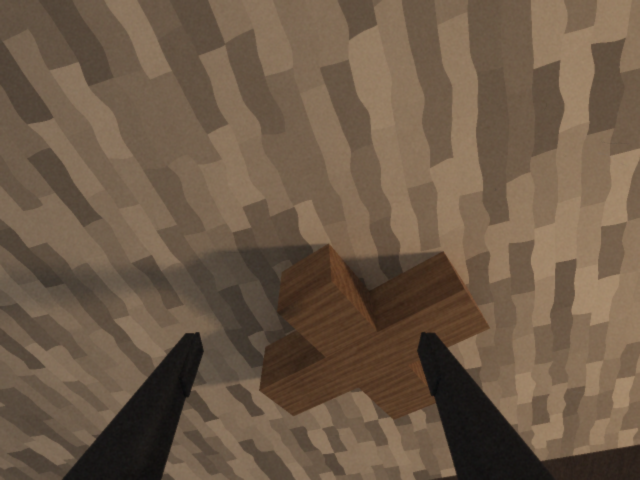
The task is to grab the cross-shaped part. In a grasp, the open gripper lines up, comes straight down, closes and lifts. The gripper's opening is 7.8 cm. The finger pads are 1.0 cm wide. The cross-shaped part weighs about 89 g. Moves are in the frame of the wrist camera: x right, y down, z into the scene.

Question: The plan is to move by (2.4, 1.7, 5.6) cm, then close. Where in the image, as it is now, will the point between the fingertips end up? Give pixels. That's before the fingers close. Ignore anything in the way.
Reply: (360, 343)

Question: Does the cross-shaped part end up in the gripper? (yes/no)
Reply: yes

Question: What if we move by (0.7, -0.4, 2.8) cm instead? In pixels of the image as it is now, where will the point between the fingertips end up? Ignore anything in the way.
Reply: (329, 312)

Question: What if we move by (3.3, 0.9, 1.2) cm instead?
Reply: (395, 355)
